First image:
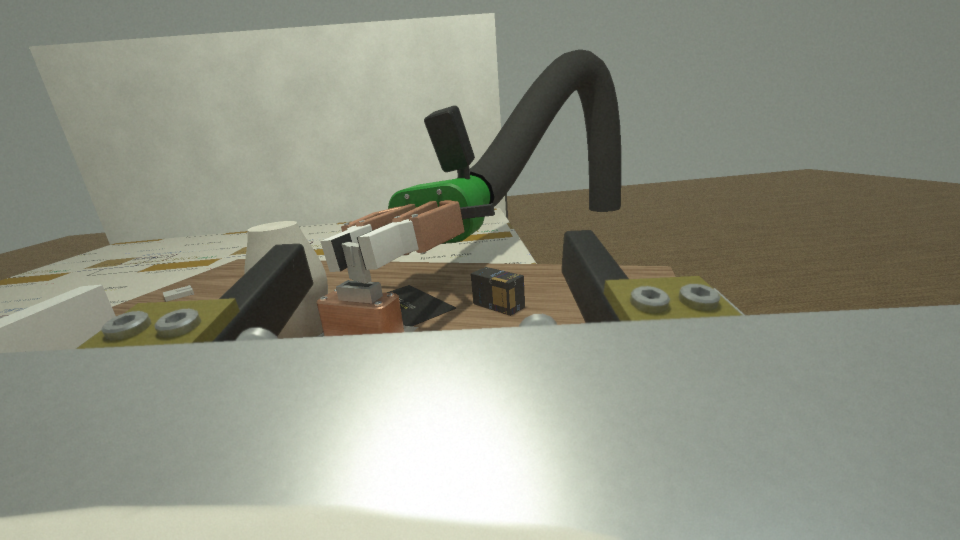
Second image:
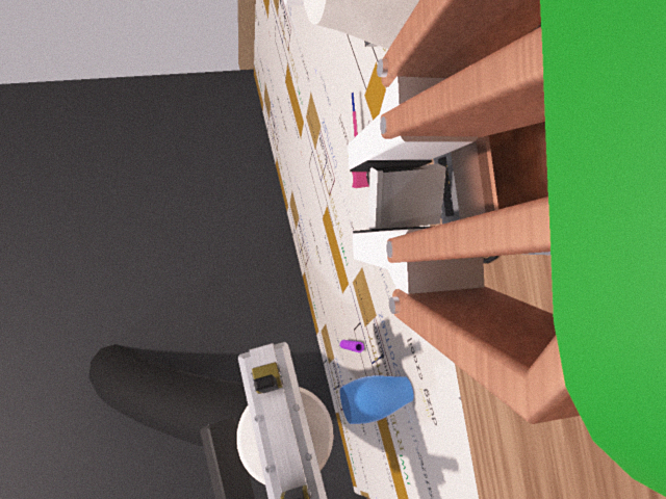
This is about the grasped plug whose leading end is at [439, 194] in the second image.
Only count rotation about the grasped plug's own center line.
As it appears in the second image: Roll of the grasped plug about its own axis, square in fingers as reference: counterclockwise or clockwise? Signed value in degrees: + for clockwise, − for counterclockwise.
23
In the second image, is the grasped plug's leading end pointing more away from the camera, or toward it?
Away
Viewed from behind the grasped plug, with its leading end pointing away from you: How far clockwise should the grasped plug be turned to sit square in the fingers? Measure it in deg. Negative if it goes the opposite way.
-23
